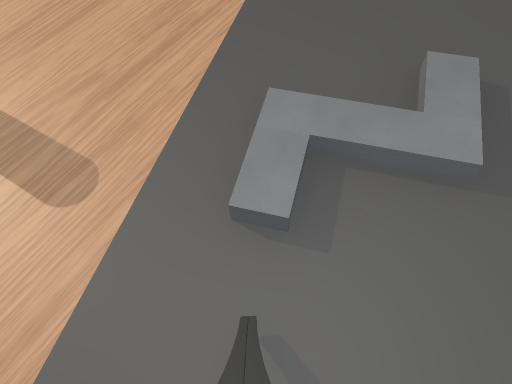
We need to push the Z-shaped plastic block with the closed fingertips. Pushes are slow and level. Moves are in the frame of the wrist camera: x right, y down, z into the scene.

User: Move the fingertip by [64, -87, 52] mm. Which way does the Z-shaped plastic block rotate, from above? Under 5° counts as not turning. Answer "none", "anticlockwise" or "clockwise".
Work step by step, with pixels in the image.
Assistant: The push goes from [248, 319] to [369, 125].
In the image, it goes mostly up.
The center of mass is at [364, 132].
The push's line passes through the center of mass.
Pushing up, through the center of mass, slides it with almost no turn.
Answer: none
